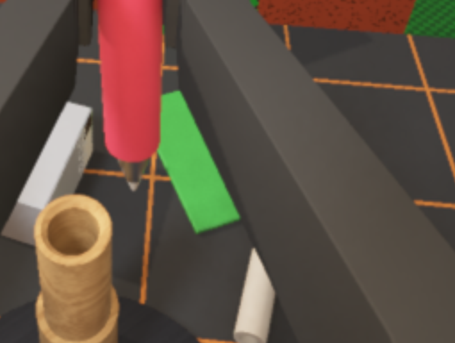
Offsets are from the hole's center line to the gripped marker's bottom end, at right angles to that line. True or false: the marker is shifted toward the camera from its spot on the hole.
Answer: False
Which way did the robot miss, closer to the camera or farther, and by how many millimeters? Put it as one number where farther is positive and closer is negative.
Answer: +4.2 mm
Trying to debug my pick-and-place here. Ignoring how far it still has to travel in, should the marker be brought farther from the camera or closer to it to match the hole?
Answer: Closer
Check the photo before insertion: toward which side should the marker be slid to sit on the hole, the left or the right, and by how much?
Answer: The left, 14.5 mm
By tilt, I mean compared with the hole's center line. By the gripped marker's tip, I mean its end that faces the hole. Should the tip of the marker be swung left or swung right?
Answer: It should be swung left.
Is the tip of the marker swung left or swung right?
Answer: It's swung right.
